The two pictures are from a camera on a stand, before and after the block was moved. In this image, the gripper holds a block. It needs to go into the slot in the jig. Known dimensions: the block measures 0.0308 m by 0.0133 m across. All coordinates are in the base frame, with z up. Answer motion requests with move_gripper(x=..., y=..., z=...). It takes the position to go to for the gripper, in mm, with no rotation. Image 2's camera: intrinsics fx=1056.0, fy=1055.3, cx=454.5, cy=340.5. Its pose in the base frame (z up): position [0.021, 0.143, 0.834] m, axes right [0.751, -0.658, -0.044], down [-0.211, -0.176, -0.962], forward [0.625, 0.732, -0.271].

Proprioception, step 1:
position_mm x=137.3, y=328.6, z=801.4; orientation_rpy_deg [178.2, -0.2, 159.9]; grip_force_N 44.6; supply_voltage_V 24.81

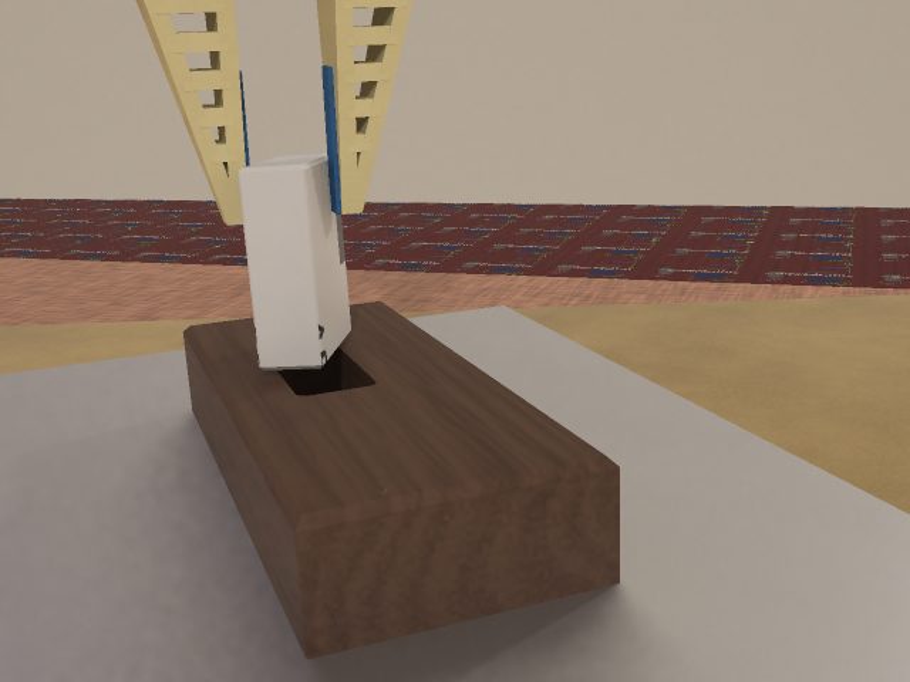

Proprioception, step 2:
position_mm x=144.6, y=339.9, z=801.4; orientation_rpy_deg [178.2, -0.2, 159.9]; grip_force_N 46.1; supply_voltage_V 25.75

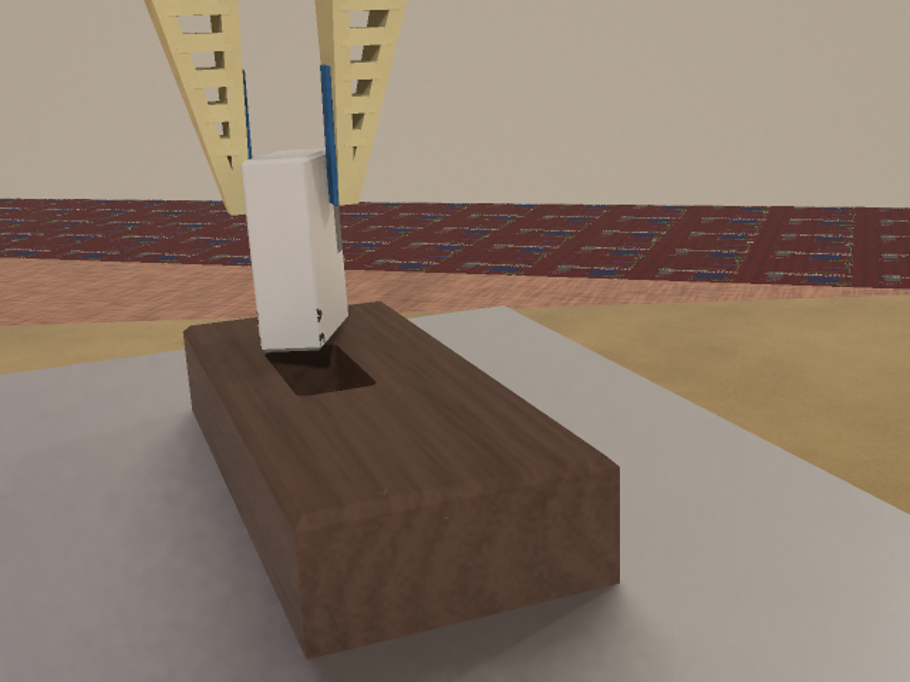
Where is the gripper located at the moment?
x=144.6, y=339.9, z=801.4
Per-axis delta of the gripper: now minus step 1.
x=7.3, y=11.3, z=0.0
